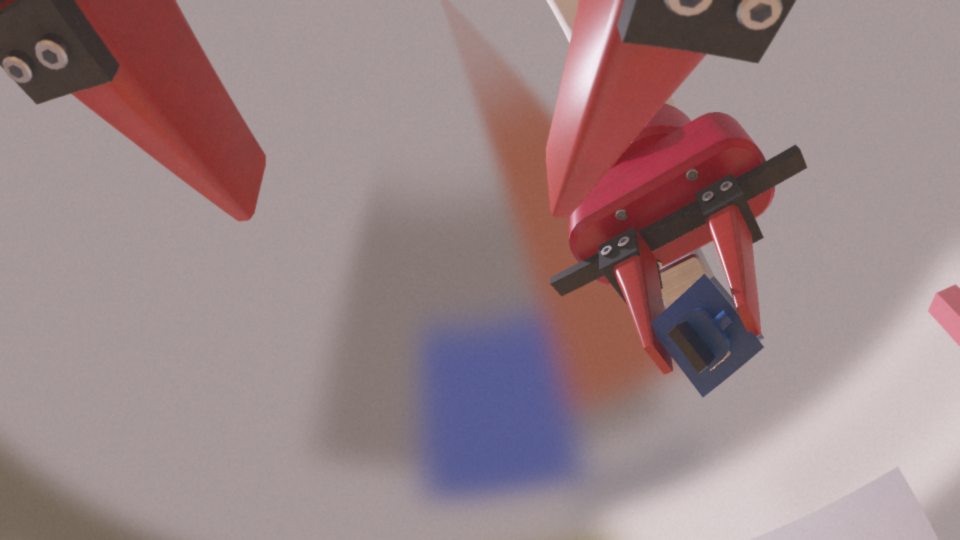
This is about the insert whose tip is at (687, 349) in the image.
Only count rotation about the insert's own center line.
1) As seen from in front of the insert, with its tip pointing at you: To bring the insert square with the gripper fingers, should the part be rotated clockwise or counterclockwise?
clockwise
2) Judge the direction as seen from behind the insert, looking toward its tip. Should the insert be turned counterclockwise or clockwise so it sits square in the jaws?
counterclockwise
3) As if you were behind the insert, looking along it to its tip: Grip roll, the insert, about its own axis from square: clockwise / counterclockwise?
clockwise
